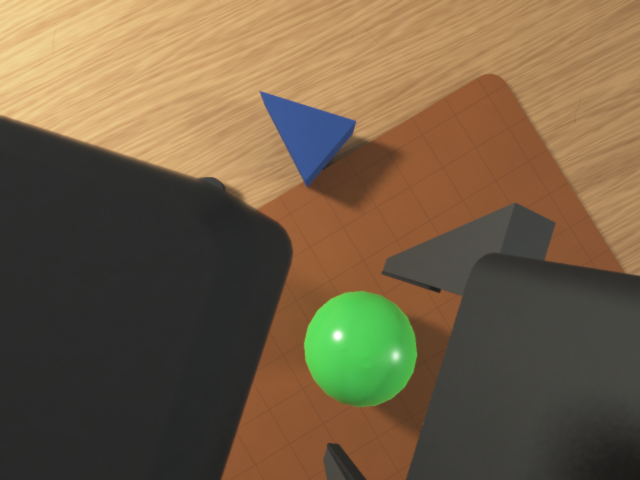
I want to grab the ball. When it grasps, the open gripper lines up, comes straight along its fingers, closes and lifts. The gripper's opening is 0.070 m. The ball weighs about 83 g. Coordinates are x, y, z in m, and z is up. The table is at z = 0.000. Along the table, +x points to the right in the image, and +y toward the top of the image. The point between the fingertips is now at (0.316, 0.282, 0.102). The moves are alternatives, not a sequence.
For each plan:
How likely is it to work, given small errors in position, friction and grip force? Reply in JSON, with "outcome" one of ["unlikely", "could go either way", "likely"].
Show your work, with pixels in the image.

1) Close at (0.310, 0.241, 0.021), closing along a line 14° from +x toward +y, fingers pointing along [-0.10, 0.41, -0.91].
Open fingertips: (280, 404) and (392, 375)
Their height above the table: 0.021 m
Way in: a finger hits the ball at (398, 388).
Answer: {"outcome": "unlikely"}

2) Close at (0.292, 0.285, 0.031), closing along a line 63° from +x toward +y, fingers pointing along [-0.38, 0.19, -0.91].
Open fingertips: (279, 373) and (333, 266)
Their height above the table: 0.031 m
Way in: clear.
The fingers overlap it by 0.029 m from their tips.
They meet a corner or a slope.
That's too steep for friction to hold.
Answer: {"outcome": "unlikely"}
